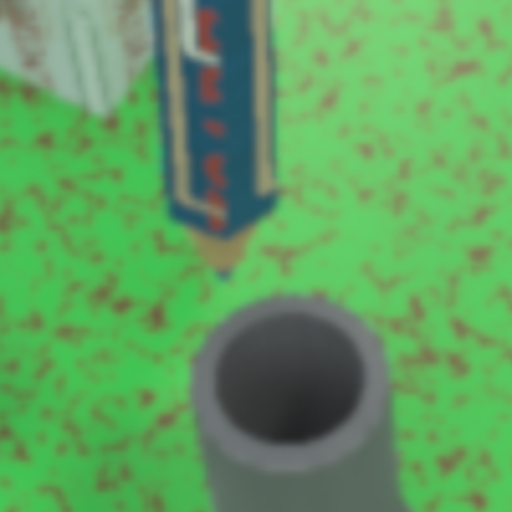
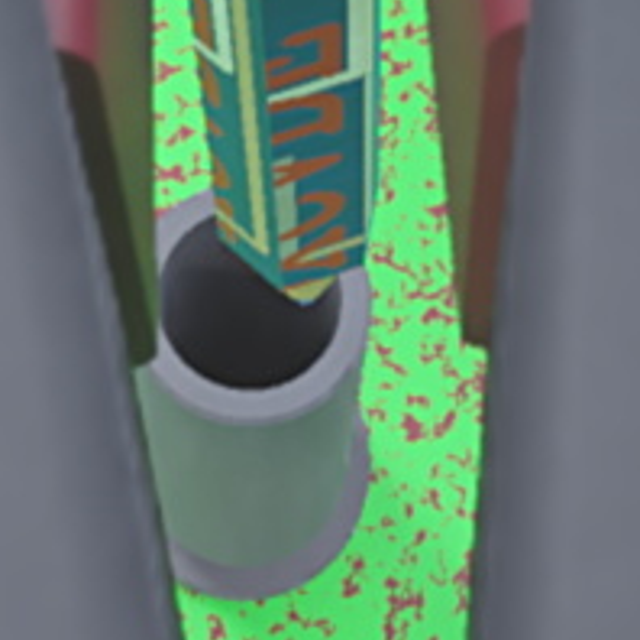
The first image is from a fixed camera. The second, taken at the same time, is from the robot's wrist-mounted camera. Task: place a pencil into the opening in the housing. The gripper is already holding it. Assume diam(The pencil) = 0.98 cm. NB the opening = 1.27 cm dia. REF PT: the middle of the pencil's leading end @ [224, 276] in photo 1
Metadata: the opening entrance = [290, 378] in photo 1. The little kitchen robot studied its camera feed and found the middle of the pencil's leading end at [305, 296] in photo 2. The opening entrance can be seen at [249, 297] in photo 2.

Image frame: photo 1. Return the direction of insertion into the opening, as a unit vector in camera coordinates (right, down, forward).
[0.00, 0.51, 0.86]
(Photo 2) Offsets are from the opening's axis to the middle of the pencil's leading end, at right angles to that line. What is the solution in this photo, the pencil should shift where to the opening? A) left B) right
A
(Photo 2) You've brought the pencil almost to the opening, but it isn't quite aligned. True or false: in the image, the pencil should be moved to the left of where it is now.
True
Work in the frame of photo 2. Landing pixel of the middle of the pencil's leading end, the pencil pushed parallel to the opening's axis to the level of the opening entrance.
[298, 361]
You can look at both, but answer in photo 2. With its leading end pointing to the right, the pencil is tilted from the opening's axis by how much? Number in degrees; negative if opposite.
3.3
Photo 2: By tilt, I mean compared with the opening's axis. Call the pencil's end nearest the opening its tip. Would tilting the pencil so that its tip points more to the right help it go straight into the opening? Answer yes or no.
no
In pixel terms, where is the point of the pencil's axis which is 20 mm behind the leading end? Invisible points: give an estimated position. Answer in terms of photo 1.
[217, 142]
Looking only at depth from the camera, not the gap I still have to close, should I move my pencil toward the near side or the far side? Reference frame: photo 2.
Toward the far side.
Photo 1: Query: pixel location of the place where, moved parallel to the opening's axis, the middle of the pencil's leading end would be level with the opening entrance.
[236, 348]
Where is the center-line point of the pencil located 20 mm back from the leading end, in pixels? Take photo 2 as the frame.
[297, 163]
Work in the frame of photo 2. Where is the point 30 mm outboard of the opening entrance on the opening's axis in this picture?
[257, 109]
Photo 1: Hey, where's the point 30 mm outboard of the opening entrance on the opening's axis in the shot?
[264, 191]
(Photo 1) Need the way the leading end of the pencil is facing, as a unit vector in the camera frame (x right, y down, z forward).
[-0.06, 0.51, 0.86]
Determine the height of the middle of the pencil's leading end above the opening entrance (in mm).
12
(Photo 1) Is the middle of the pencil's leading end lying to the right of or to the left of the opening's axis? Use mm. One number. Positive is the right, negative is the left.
-4
